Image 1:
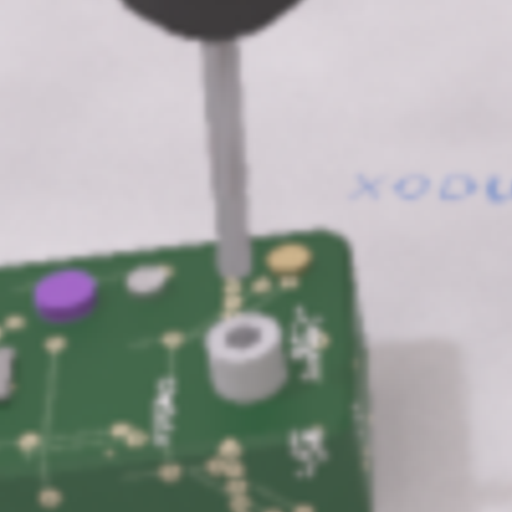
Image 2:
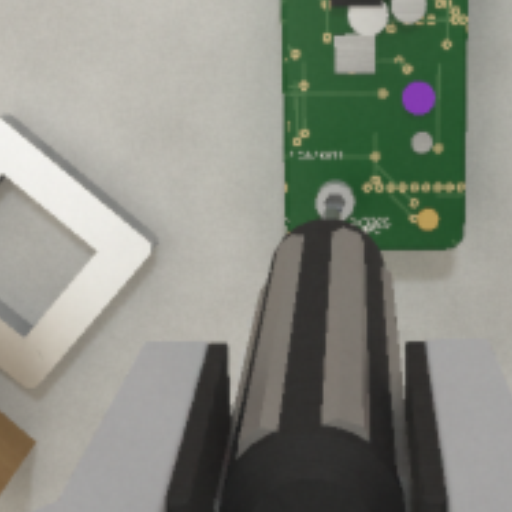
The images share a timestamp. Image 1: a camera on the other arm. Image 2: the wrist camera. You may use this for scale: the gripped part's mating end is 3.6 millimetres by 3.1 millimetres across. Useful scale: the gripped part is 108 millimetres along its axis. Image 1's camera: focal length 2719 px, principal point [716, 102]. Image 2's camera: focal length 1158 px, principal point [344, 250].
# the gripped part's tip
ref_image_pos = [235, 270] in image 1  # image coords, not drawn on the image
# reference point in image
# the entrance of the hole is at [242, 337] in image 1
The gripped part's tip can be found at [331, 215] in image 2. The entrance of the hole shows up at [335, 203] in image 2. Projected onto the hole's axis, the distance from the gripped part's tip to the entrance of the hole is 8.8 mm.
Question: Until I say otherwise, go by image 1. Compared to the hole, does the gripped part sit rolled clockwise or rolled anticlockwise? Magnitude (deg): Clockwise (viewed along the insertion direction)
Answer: Hard to tell from this view: probably between 14° clockwise and 20° anticlockwise. A closer look or another angle would help.
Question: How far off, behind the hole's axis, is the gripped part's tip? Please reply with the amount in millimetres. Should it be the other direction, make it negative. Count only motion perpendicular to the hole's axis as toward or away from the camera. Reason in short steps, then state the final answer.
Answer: Tip at [235, 270], hole at [242, 337]
Gap along the axis ≈ 8.8 mm
Pushed straight in, it lands at [248, 340]
Its miss has a component of 3.7 px toward the viewer
Scale that way ≈ 6.12 px/mm
Offset = 3.7 / 6.12 = 0.6 mm
Answer: -0.6
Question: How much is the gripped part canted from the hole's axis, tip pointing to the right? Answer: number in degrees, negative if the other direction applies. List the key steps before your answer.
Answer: Tip at [235, 270]
20 mm back along its center line: [223, 99]
If it were straight, that would be at [204, 101]
The difference has a component of 19.0 px to the right
At about 10.82 px/mm, that's 19.0 / 10.82 = 1.8 mm
Its tail end leans asin(1.8 / 20) = 5° that way, so its tip points to the left
Answer: -5
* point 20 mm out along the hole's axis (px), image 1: [212, 174]
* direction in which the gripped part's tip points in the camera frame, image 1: [-0.04, 0.83, 0.55]
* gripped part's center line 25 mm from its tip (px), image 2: [328, 258]
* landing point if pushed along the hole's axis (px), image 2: [332, 206]
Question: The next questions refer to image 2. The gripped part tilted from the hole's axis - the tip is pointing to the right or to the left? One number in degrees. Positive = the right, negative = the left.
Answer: 0
